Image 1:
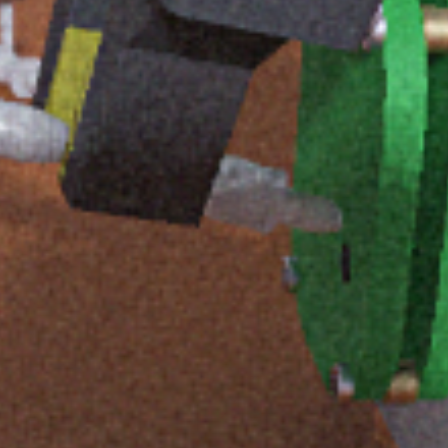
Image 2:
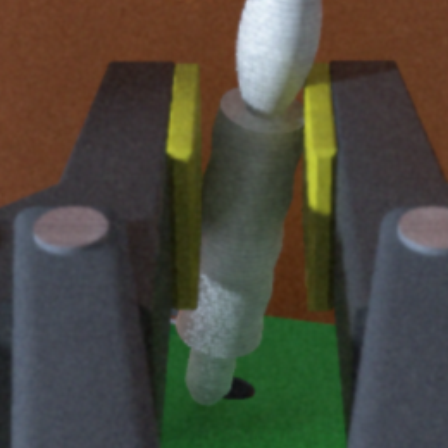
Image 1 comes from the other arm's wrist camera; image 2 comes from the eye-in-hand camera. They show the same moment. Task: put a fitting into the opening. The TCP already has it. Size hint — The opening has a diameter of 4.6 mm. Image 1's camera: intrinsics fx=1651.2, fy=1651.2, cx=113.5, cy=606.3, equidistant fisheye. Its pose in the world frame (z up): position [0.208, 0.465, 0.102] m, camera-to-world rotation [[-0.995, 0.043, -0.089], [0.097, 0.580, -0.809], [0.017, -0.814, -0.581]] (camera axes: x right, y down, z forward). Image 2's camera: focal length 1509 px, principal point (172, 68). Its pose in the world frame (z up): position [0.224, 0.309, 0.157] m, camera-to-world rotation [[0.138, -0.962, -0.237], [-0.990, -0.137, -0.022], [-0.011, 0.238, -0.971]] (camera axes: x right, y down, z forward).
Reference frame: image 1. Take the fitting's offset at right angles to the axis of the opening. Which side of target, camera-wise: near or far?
Near.
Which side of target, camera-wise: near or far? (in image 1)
Near.
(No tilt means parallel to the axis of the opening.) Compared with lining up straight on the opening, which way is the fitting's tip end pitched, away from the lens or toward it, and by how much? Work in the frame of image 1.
Away from the lens, 6°
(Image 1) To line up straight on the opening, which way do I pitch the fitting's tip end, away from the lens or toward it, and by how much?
Toward the lens, 6°
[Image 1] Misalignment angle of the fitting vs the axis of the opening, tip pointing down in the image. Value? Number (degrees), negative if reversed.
16
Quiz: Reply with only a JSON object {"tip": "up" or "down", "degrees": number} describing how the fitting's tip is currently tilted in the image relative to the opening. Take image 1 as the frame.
{"tip": "down", "degrees": 16}
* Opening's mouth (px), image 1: (345, 263)
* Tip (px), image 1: (338, 221)
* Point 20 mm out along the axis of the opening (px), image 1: (171, 265)
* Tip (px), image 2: (205, 395)
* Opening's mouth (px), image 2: (228, 387)
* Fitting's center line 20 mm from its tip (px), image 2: (242, 213)
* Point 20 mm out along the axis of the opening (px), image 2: (261, 183)
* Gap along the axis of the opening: 2 mm
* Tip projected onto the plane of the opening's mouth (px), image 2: (202, 414)
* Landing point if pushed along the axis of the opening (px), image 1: (355, 221)
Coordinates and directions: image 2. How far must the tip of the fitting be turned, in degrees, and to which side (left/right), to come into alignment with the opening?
2 degrees, right
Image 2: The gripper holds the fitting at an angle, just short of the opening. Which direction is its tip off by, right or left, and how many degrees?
Left, 2 degrees
